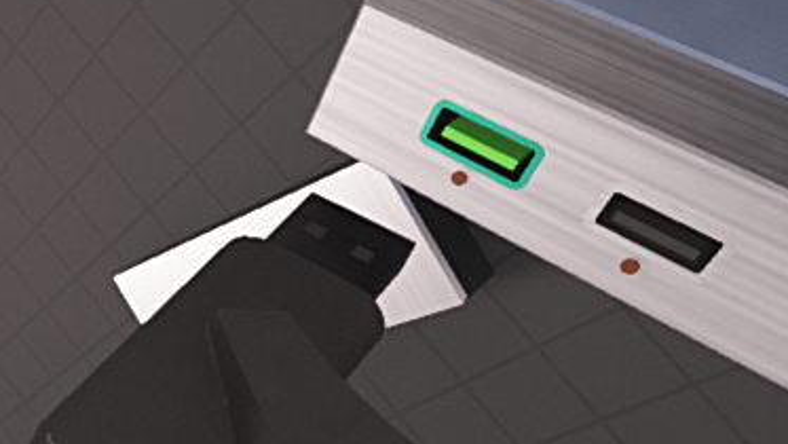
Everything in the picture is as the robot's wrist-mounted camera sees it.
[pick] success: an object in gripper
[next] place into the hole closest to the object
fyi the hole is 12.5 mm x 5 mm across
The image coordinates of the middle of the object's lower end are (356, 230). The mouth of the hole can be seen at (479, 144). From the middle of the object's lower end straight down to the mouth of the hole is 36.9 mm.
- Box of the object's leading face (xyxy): [298, 188, 418, 271]
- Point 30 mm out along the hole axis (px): (358, 239)
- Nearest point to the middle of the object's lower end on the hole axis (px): (326, 264)
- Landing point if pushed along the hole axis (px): (511, 109)
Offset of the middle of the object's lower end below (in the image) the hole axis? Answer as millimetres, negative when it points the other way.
-6
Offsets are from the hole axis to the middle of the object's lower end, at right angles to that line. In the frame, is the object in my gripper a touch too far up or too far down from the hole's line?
up
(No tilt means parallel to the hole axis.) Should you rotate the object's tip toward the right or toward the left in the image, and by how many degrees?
Toward the right, 5°
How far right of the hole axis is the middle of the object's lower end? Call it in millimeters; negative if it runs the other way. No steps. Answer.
2
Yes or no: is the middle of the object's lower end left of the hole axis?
No
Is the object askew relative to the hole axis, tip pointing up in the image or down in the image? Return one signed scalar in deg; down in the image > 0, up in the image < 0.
-5
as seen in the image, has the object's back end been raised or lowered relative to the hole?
it's been lowered.
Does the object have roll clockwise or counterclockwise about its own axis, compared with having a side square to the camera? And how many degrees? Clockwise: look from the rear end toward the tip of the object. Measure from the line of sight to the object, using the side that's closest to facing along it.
13° counterclockwise
